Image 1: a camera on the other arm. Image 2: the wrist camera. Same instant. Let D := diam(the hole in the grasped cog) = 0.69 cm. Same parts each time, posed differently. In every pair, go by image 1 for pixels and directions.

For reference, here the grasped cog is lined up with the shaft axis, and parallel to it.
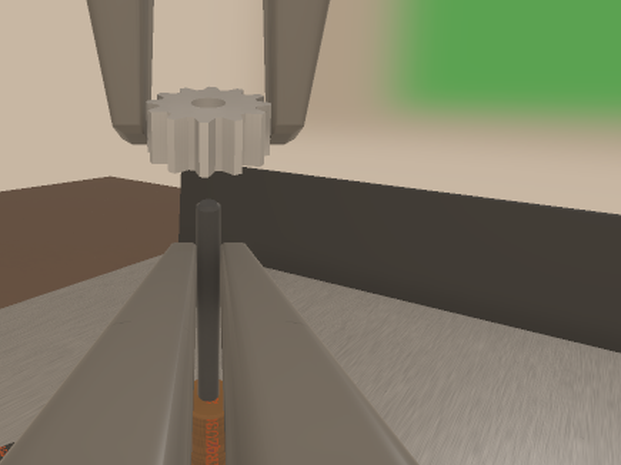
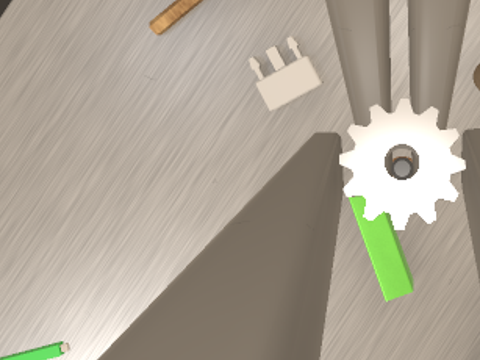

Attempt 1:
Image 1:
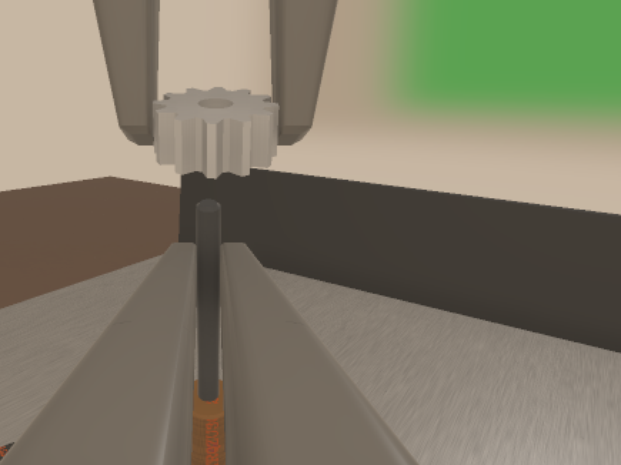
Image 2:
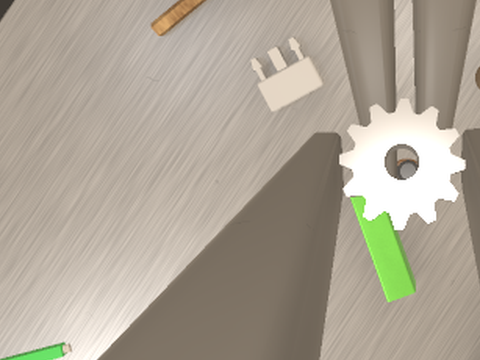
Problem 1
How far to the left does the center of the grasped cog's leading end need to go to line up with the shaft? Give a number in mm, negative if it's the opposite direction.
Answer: 1.4

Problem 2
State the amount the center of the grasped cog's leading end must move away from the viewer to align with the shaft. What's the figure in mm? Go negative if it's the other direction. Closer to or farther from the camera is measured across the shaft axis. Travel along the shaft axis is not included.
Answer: 0.6

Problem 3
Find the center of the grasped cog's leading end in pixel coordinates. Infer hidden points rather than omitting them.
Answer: (215, 153)

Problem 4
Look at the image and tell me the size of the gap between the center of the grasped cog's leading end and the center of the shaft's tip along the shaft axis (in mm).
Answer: 11.4 mm

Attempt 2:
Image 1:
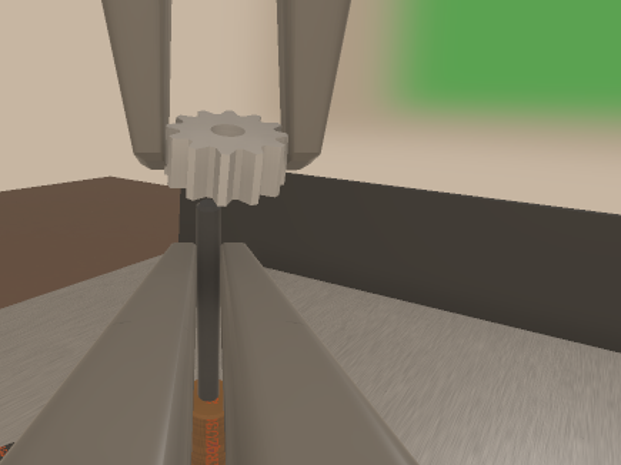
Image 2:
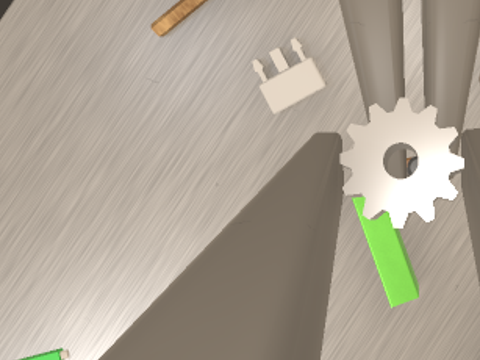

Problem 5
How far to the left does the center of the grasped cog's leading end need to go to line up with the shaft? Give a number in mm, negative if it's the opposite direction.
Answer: 3.2

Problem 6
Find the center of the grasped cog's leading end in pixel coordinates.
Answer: (224, 177)

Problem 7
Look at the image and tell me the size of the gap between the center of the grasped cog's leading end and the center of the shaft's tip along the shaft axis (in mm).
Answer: 5.8 mm
